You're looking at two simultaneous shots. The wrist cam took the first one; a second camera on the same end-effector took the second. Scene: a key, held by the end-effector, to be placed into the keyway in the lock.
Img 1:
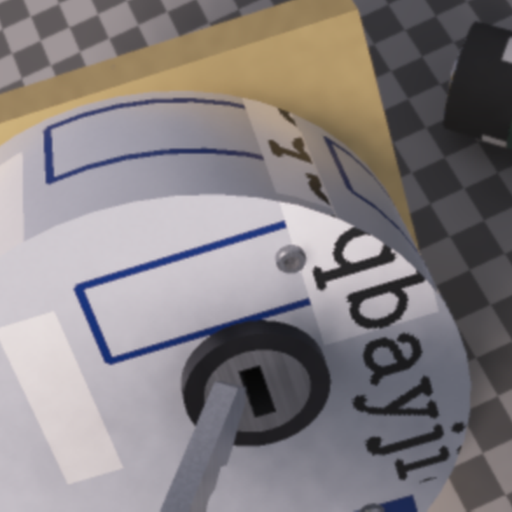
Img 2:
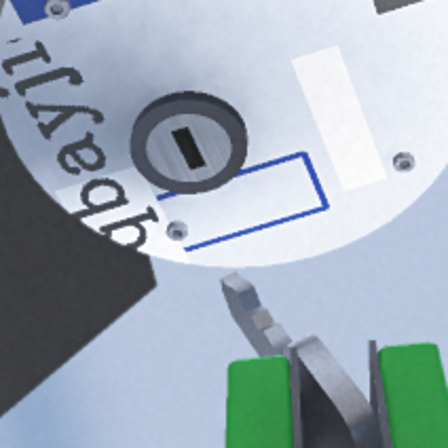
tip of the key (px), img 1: (234, 391)
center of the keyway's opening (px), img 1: (257, 391)
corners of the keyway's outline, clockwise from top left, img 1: (237, 371), (260, 364), (276, 411), (254, 417)
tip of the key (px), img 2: (229, 281)
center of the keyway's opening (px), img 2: (189, 148)
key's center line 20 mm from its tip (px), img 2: (287, 363)
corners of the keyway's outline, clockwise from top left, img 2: (170, 131), (187, 126), (206, 165), (190, 170)
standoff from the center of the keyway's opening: 15.4 mm
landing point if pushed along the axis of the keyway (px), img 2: (231, 214)
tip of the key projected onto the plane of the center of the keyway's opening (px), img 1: (213, 305)
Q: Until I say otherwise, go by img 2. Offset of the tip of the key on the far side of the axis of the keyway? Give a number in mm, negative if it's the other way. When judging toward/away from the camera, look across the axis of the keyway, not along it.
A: 14.5
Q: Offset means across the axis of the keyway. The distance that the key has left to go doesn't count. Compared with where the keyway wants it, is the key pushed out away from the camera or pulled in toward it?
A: Pushed out
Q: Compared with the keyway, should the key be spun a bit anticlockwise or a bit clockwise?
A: anticlockwise
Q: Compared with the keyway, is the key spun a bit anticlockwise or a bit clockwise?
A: clockwise
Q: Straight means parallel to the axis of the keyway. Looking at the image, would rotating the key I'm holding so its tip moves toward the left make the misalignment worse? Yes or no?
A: Yes
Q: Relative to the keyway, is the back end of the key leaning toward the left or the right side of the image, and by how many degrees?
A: Toward the right side, 26 degrees
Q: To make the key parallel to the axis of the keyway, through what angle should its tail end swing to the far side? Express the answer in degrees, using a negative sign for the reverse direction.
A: 10
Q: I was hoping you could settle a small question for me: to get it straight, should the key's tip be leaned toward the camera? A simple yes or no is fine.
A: Yes
